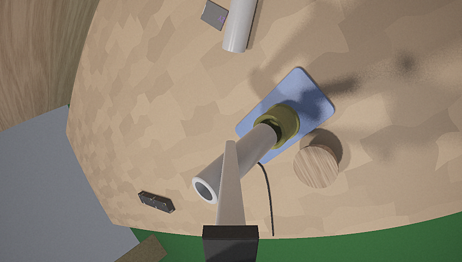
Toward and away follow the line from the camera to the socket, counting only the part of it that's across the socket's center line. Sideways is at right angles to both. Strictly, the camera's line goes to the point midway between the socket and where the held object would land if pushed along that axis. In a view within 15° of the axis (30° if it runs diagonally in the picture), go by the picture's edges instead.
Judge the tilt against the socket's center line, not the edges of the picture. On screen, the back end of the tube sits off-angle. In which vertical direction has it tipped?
Down
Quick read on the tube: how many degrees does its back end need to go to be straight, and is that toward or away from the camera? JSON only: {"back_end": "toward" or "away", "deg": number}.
{"back_end": "toward", "deg": 8.7}
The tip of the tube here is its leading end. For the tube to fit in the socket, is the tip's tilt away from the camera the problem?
No
